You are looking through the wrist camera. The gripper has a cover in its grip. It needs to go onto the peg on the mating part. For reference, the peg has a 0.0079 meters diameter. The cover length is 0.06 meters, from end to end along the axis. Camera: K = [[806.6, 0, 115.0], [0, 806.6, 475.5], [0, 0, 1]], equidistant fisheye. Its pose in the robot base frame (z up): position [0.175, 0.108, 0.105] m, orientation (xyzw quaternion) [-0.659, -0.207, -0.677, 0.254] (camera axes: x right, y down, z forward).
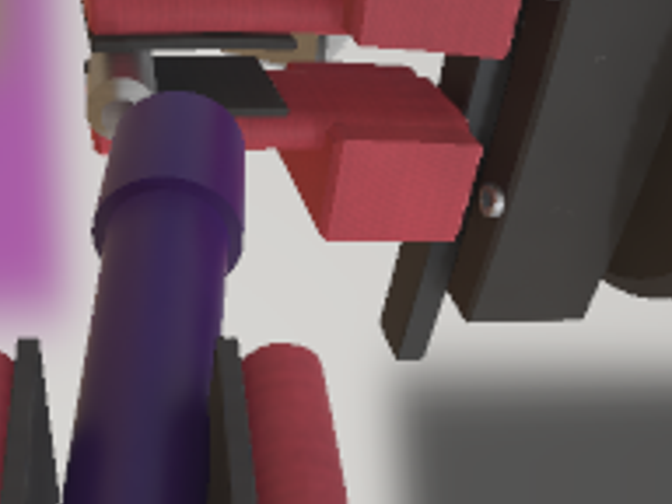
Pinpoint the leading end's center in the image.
(178, 146)
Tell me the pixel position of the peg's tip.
(121, 117)
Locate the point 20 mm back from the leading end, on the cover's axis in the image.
(163, 274)
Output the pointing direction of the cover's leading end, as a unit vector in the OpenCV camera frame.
[0.12, -0.82, 0.56]
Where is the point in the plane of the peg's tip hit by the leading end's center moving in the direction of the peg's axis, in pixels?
(175, 117)
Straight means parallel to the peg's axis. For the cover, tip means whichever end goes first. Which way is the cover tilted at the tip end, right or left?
Right
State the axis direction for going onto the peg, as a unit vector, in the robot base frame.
[0.00, 1.00, 0.08]
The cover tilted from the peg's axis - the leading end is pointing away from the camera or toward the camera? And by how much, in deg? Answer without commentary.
3.4° toward
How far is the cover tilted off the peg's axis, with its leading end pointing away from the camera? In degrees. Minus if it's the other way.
-3.4
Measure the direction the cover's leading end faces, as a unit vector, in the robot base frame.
[-0.07, 0.98, 0.19]
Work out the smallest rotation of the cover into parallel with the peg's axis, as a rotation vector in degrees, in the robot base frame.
[-7, 0, -4]
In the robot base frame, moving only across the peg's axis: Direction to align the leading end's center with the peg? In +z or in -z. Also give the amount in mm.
5.8 mm -z
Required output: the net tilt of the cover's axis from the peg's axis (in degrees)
7.7
